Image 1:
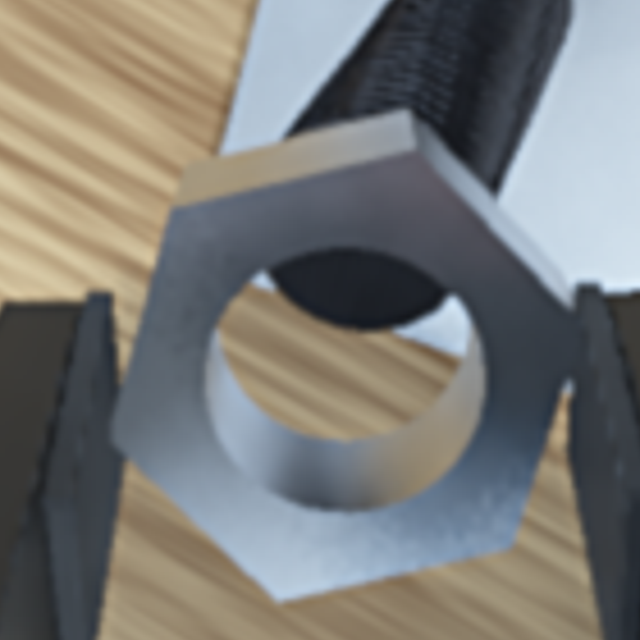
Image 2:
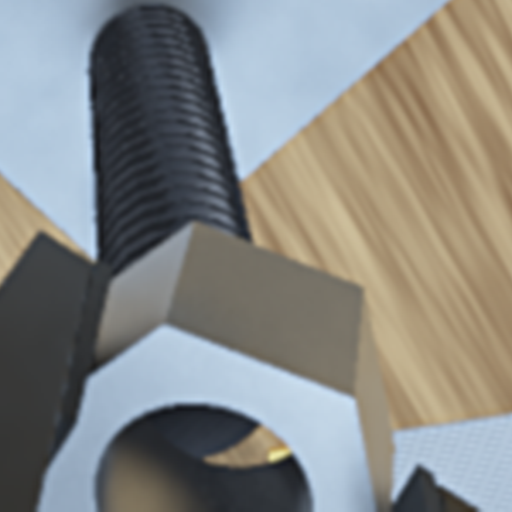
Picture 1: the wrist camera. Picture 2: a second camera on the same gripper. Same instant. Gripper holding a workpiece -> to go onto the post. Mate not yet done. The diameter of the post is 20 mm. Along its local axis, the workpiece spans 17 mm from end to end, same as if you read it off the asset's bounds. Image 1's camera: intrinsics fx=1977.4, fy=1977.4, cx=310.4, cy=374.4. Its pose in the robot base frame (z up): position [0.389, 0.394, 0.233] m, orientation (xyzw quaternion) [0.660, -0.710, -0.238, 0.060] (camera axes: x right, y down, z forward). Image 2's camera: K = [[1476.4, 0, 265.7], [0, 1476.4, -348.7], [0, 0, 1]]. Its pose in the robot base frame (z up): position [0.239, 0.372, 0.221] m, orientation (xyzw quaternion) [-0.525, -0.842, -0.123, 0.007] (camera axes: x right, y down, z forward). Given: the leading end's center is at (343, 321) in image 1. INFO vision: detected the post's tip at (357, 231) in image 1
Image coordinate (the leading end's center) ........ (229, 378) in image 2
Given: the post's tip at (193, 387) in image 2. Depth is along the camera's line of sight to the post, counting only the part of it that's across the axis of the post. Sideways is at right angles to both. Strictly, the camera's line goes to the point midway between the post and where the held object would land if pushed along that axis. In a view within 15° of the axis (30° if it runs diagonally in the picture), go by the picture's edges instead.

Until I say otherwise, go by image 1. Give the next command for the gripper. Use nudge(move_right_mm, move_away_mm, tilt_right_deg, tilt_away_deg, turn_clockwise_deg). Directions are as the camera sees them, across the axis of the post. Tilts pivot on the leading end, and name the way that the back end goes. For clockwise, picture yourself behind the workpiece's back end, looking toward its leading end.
nudge(-2.7, -5.3, -7, 13, 0)
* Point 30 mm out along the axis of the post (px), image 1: (269, 381)
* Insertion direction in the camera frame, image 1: [0.23, -0.42, 0.88]
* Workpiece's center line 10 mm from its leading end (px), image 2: (214, 446)
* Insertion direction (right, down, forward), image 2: [-0.14, -0.20, 0.97]
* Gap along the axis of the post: 0.005 m
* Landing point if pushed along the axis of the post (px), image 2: (223, 344)
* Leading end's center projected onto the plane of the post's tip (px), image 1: (357, 296)
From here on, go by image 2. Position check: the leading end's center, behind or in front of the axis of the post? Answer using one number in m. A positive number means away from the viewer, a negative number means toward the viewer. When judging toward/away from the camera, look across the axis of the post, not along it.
-0.004
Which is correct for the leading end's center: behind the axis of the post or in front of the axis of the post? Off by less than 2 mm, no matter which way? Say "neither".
In front
